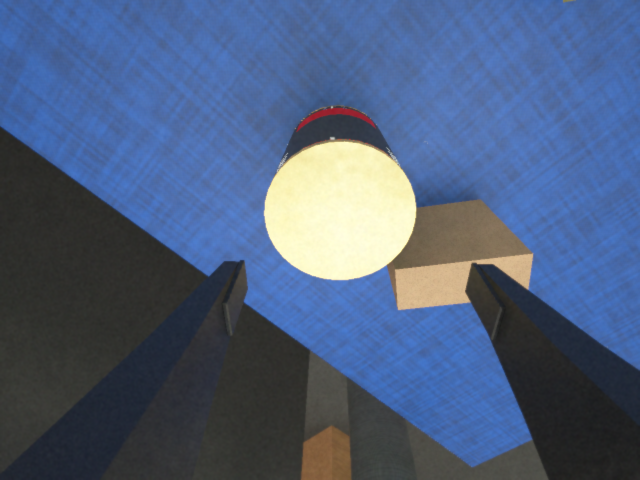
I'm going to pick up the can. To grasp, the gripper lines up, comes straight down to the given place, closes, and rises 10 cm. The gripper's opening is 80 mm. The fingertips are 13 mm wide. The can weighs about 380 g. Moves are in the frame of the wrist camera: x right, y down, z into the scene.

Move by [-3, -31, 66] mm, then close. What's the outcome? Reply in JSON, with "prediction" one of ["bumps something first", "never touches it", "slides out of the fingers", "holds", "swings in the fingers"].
{"prediction": "holds"}
